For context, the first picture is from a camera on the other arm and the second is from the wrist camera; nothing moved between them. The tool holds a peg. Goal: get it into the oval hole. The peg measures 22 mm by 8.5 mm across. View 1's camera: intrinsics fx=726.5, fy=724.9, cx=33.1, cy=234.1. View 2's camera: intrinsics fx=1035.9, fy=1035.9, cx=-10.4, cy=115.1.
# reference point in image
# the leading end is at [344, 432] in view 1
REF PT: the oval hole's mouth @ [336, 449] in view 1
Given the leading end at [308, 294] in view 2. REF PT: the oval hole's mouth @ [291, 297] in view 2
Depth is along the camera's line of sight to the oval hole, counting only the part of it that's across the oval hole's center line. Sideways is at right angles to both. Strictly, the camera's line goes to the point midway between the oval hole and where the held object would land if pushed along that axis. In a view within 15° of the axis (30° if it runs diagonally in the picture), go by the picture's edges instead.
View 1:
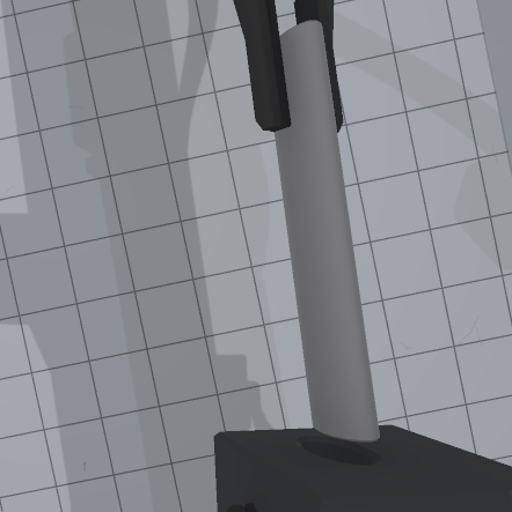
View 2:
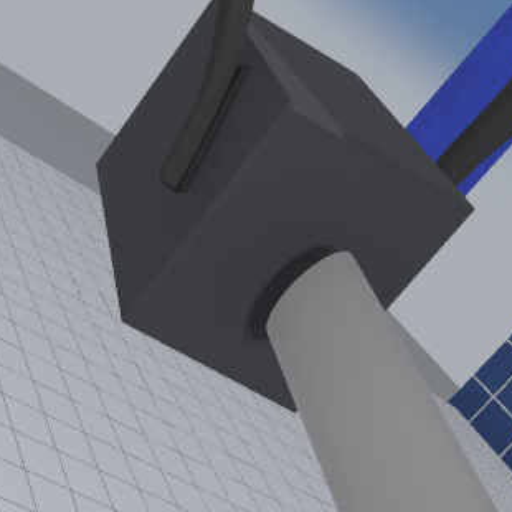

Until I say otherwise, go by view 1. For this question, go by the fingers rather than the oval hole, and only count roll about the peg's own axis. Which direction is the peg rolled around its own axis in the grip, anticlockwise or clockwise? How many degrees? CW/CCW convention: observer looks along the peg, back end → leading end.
31.2° clockwise

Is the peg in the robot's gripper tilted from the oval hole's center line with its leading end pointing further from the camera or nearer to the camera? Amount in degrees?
0.6° nearer

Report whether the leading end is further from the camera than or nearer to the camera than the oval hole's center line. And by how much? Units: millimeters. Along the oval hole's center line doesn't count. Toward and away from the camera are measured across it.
3.3 mm nearer

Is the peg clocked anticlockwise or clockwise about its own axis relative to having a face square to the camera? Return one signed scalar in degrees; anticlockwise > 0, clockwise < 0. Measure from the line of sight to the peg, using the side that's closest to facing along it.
22.0
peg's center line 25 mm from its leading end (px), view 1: [326, 299]

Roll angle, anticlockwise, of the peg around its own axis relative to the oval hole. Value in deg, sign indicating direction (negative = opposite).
-2.5
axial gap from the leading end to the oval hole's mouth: 3.9 mm
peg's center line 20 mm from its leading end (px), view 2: [343, 366]
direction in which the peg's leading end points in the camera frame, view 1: [0.09, 0.99, -0.11]

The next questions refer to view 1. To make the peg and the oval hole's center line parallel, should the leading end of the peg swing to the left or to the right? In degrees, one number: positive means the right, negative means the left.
-4.1

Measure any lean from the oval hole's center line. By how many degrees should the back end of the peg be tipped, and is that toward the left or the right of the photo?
4.1°, toward the right.
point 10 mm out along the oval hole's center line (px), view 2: [305, 328]
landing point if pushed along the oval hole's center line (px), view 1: [345, 453]
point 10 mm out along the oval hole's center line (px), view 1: [332, 396]
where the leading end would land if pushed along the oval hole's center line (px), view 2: [303, 282]
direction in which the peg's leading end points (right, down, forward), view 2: [-0.01, -0.44, 0.90]

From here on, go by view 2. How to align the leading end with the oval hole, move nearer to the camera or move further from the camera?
further

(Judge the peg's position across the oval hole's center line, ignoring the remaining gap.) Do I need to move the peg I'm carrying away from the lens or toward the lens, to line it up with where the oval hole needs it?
I need to move it away from the lens.
